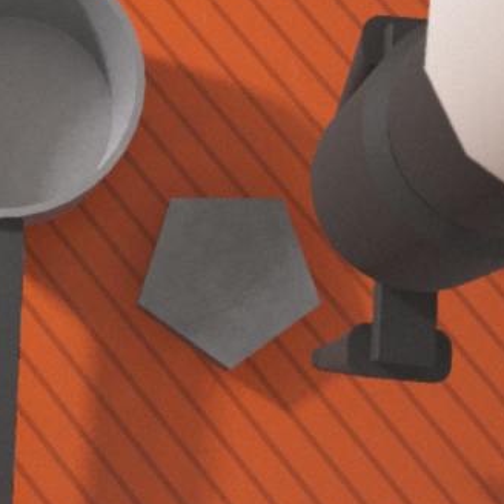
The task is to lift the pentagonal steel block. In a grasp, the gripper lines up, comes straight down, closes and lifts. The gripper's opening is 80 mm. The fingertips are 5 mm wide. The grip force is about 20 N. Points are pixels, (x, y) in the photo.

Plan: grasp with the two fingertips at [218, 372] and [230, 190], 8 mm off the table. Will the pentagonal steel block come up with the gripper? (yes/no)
yes
